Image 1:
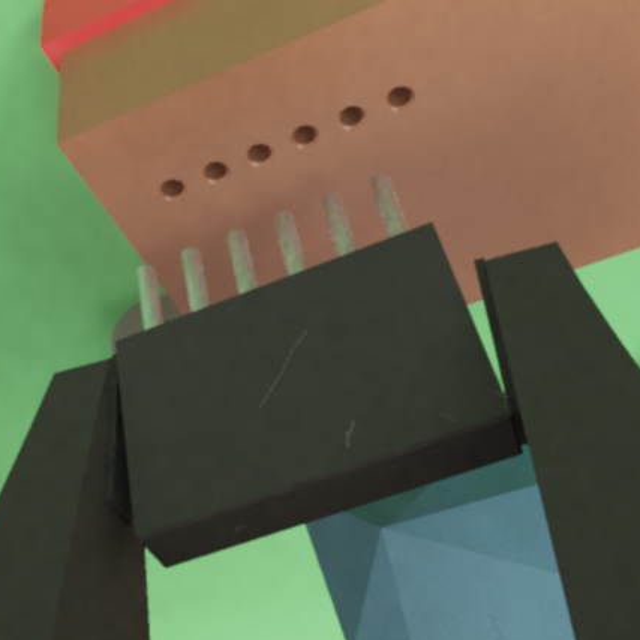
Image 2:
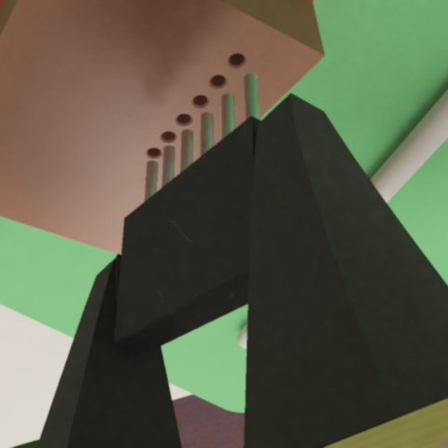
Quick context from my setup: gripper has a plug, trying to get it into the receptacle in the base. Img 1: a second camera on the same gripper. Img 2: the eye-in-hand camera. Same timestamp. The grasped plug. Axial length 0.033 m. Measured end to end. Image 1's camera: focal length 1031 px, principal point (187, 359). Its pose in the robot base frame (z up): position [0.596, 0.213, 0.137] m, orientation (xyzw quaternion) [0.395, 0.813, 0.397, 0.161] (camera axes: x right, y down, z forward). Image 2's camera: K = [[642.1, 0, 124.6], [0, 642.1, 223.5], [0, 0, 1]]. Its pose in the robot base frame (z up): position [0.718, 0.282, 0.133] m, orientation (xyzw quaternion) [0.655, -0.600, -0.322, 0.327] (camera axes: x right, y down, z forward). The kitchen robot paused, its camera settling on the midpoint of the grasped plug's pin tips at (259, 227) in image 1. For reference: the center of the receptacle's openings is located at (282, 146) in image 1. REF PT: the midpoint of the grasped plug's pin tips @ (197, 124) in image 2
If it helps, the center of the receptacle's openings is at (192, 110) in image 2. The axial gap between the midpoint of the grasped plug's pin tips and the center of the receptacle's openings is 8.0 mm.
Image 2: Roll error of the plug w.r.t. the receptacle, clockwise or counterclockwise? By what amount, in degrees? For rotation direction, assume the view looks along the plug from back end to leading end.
Clockwise, 3°
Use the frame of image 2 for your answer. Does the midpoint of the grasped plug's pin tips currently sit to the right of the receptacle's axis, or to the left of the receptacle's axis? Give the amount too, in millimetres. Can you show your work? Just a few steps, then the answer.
Leading end at (197, 124), receptacle at (192, 110)
Gap along the axis ≈ 8.0 mm
Pushed straight in, it lands at (195, 89)
Its miss has a component of 4.3 px right
Scale that way ≈ 5.95 px/mm
Offset = 4.3 / 5.95 = 0.7 mm
Answer: Right, 0.7 mm
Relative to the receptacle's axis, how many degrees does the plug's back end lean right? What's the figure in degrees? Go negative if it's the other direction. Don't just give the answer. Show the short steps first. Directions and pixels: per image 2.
Leading end at (197, 124)
30 mm back along its center line: (194, 296)
If it were straight, that would be at (205, 290)
The difference has a component of 10.6 px left
At about 7.56 px/mm, that's 10.6 / 7.56 = 1.4 mm
Its back end leans asin(1.4 / 30) = 3° that way, so its leading end points right
Answer: -3
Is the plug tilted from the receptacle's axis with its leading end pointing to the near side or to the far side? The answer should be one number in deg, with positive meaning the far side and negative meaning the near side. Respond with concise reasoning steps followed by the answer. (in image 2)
If it were straight, the plug would be seen about 46° from end-on
It's seen about 49° from end-on
Its back end leans 49 - 46 = 3° to the far side, so its leading end points to the near side
Answer: -3
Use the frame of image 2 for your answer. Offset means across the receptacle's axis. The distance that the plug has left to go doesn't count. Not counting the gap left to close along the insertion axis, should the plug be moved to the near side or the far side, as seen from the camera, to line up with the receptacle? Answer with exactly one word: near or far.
far
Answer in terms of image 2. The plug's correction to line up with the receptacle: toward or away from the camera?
Away
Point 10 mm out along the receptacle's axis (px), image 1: (293, 211)
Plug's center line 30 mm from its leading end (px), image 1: (319, 468)
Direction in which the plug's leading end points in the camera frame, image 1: [-0.12, -0.75, 0.65]
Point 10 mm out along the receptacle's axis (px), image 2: (193, 154)
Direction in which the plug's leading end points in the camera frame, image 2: [0.07, -0.85, 0.52]
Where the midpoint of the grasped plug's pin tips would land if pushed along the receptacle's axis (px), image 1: (252, 175)
